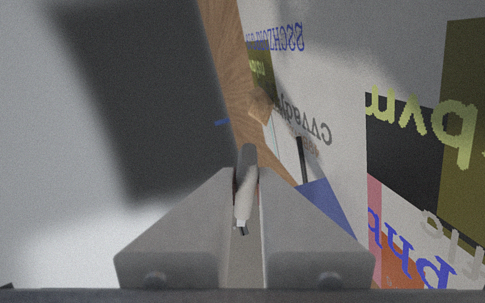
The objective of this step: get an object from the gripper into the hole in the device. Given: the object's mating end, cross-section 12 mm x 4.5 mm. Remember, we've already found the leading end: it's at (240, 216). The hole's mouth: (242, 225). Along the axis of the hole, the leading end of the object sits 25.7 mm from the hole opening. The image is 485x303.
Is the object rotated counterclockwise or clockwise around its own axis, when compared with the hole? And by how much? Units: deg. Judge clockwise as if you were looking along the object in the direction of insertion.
Clockwise, 17 deg

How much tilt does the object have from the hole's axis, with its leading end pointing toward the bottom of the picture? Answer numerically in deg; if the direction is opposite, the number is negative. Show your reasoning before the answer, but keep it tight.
Leading end at (240, 216)
50 mm back along its center line: (249, 154)
If it were straight, that would be at (232, 184)
The difference has a component of 32.2 px toward the top of the picture
At about 2.32 px/mm, that's 32.2 / 2.32 = 13.9 mm
Its tail end leans asin(13.9 / 50) = 16° that way, so its leading end points toward the bottom of the picture
So: 16

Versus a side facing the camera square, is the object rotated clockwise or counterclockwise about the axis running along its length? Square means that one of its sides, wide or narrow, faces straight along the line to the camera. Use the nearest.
Counterclockwise

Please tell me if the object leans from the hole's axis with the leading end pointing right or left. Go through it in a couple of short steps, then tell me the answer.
Leading end at (240, 216)
50 mm back along its center line: (249, 154)
If it were straight, that would be at (232, 184)
The difference has a component of 16.3 px right
At about 2.53 px/mm, that's 16.3 / 2.53 = 6.4 mm
Its tail end leans asin(6.4 / 50) = 7° that way, so its leading end points left
So: Left
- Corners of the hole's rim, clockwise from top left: (235, 217), (243, 215), (249, 233), (241, 236)
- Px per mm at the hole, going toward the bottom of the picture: 1.6
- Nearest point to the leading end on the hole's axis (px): (239, 215)
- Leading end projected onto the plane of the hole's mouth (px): (243, 226)
